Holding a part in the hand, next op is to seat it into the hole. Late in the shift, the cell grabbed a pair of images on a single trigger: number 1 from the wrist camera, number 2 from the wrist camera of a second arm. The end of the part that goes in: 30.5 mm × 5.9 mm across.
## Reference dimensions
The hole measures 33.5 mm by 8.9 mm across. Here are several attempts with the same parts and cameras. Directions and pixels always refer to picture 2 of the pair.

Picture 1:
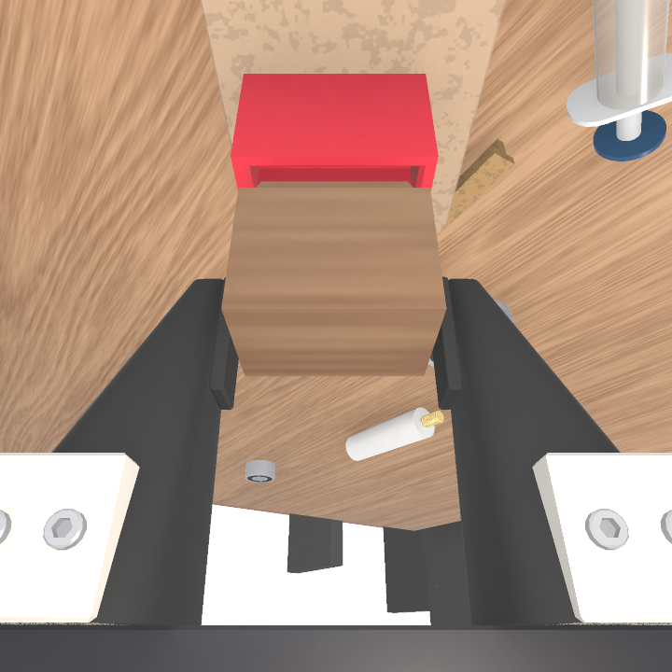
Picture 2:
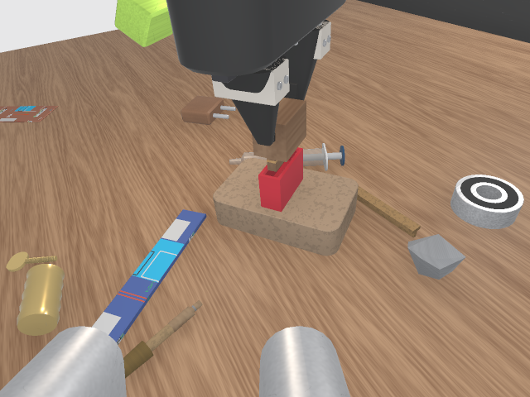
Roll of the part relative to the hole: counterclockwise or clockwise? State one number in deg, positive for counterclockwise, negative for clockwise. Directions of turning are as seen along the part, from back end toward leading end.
0.0
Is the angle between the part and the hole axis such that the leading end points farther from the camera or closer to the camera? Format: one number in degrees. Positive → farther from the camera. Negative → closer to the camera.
0.0
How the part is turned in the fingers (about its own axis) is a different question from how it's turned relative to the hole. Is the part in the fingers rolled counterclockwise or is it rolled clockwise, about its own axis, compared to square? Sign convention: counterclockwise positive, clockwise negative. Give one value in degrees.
0.0

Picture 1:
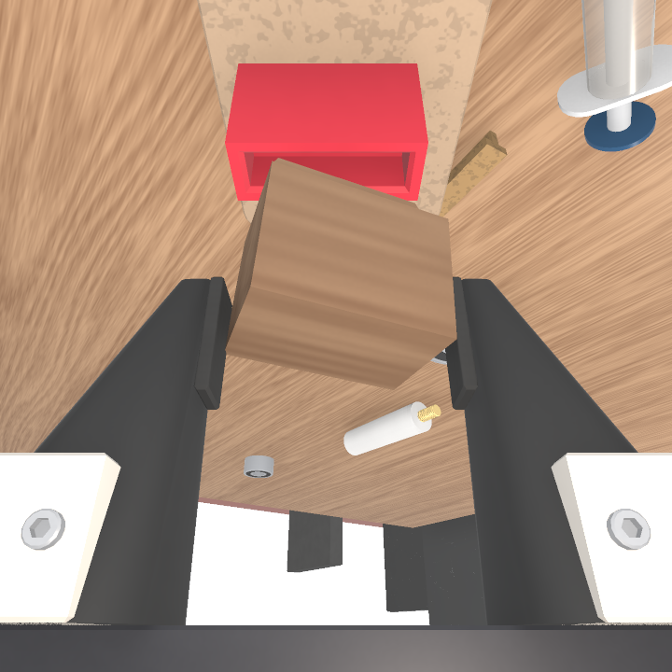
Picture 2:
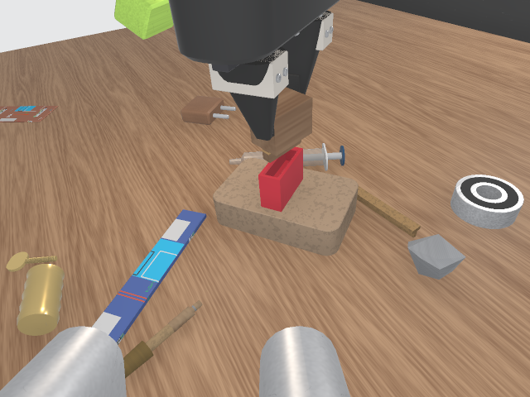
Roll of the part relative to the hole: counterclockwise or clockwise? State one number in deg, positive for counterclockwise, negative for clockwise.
-20.7
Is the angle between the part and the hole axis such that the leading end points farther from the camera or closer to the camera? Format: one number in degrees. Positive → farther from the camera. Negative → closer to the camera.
3.3
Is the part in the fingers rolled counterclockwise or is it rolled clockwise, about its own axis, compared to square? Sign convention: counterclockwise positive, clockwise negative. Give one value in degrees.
-20.6
